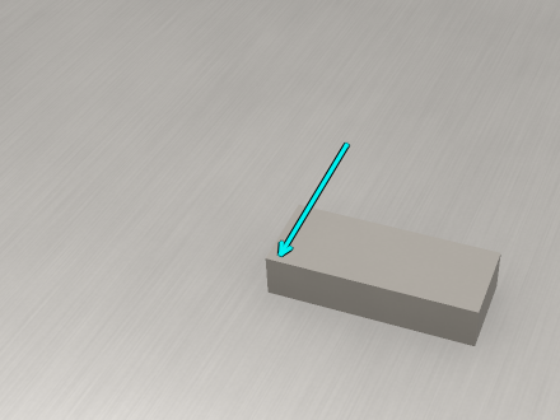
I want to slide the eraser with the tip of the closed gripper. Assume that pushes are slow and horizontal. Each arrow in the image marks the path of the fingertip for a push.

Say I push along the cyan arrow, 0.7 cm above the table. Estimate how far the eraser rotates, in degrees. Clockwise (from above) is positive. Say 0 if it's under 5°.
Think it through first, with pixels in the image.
The push goes from (346, 144) to (280, 254).
In the image, it goes mostly down.
The center of mass is at (383, 272).
The push's line passes left of the center of mass.
Pushing down, left of the center of mass, turns it counterclockwise.
Answer: -35
